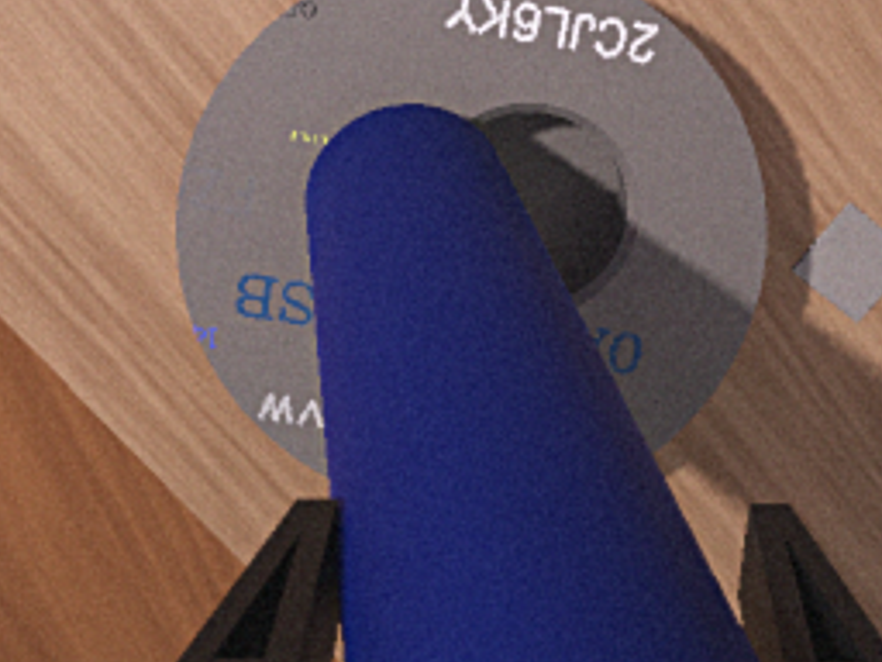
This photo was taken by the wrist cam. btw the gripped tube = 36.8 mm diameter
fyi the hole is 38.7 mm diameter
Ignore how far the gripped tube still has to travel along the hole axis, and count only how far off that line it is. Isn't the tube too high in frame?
Yes
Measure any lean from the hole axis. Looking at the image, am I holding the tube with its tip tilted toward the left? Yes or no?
Yes
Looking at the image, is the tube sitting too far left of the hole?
Yes
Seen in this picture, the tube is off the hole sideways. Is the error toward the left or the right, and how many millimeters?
Toward the left, 22 mm
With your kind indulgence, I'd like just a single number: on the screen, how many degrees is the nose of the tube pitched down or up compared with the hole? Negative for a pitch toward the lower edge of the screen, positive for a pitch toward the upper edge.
+9.5°
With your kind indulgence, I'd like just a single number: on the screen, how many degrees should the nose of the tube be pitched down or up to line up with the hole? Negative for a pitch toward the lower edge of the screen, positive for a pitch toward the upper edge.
-9.5°
